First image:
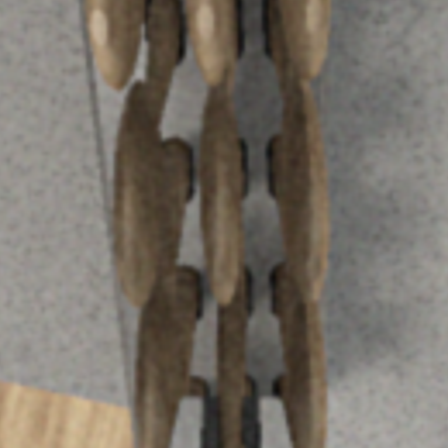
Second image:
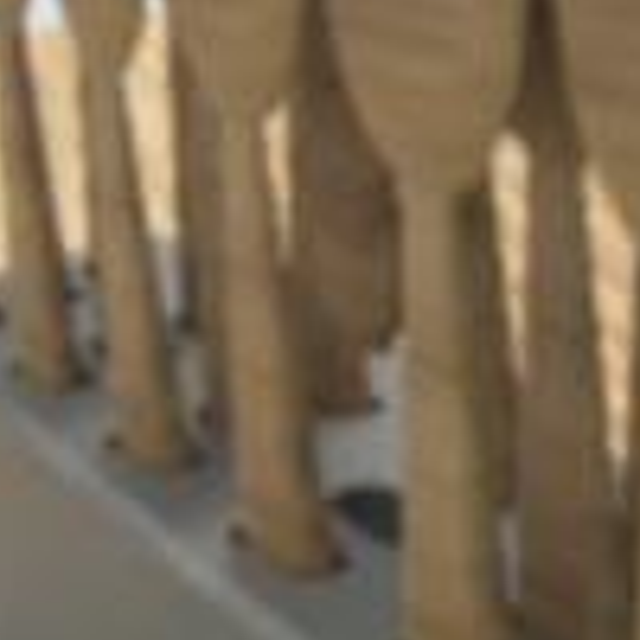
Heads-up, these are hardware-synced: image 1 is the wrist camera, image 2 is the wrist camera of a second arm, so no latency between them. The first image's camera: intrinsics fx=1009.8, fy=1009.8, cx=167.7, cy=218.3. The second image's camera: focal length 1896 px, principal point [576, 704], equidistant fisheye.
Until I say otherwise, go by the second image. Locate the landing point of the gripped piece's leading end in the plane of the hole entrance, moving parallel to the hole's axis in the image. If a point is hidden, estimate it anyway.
[381, 510]
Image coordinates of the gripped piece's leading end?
[367, 342]
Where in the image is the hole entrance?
[387, 514]
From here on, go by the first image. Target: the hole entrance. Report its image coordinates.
[230, 170]
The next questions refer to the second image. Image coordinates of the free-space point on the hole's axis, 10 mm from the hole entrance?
[379, 422]
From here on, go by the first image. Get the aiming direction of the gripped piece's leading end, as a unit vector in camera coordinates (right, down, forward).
[0.05, -0.52, 0.85]
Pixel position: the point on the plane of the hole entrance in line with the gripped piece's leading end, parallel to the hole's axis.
[230, 175]
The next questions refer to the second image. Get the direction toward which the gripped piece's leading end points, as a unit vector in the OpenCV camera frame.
[0.03, 0.85, 0.52]
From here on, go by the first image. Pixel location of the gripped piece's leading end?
[230, 219]
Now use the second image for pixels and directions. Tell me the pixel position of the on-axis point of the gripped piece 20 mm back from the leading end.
[351, 141]
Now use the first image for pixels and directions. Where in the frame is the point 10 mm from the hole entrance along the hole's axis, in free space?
[230, 193]
